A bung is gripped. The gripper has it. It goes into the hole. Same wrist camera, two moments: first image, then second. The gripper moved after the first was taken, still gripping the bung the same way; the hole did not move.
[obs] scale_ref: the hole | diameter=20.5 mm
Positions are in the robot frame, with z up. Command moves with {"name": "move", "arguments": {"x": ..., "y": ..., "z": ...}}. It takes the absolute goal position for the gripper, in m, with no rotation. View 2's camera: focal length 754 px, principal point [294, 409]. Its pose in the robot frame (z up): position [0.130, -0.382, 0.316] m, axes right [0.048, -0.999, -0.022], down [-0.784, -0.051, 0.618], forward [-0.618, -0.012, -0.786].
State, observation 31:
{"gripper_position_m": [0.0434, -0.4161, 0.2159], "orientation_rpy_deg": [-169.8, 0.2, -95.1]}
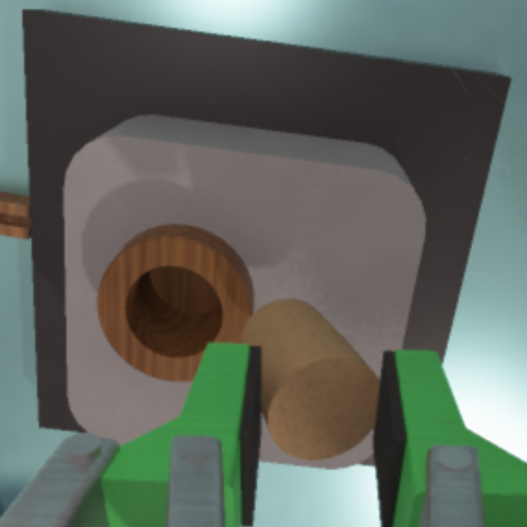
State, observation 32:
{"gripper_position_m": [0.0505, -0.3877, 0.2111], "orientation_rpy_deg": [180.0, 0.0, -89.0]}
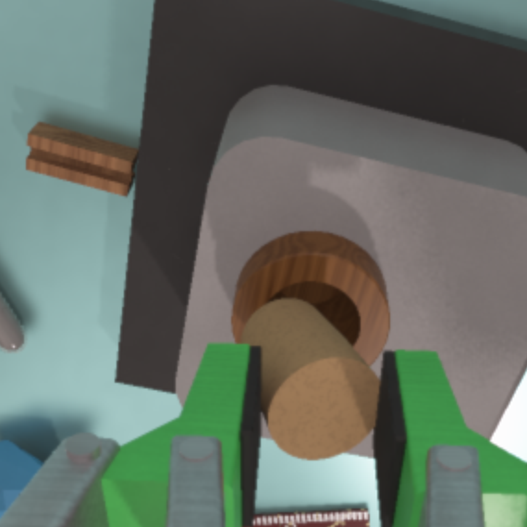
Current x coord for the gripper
0.0505
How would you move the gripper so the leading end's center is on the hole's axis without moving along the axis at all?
{"name": "move", "arguments": {"x": 0.0509, "y": -0.3931, "z": 0.2111}}
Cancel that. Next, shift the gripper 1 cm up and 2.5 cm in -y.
{"name": "move", "arguments": {"x": 0.0505, "y": -0.4127, "z": 0.2211}}
